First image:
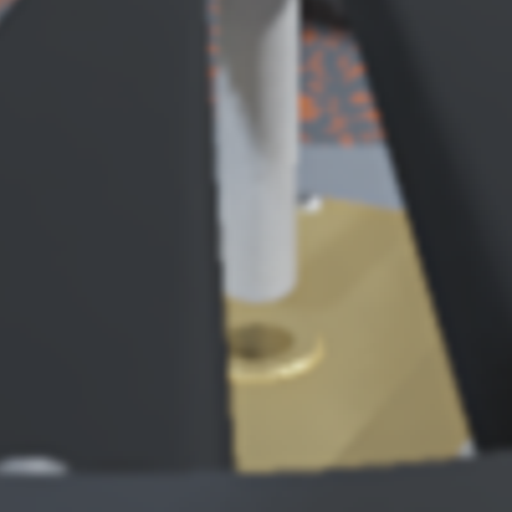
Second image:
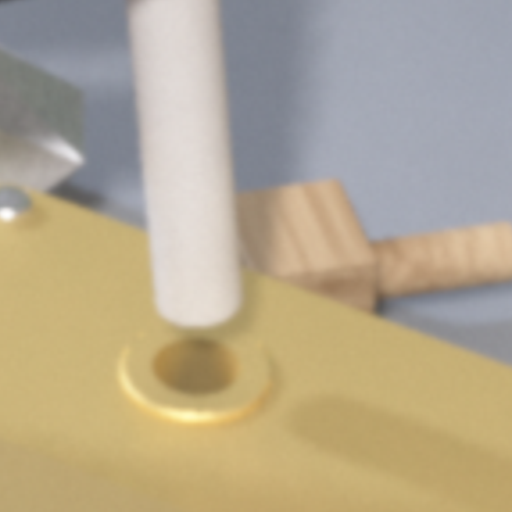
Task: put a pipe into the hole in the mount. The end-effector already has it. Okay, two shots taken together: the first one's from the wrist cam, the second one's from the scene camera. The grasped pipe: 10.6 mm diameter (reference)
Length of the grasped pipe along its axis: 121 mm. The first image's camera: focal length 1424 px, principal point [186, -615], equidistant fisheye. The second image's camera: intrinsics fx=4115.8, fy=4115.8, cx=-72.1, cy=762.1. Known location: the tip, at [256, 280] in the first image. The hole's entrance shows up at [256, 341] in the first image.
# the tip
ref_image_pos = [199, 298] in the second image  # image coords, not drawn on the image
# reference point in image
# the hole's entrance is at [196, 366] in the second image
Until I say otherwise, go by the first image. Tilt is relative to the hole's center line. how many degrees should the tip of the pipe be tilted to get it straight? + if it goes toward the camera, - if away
+6°

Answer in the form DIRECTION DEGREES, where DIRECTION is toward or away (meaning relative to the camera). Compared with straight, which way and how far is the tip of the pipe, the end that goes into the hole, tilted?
away 6
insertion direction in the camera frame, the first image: [0.02, 0.99, -0.12]
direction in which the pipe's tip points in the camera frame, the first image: [0.02, 1.00, -0.01]
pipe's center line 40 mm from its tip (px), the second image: [175, 30]
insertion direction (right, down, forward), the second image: [0.00, 0.70, 0.71]
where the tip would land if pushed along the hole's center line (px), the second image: [195, 367]
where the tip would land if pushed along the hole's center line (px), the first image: [257, 341]
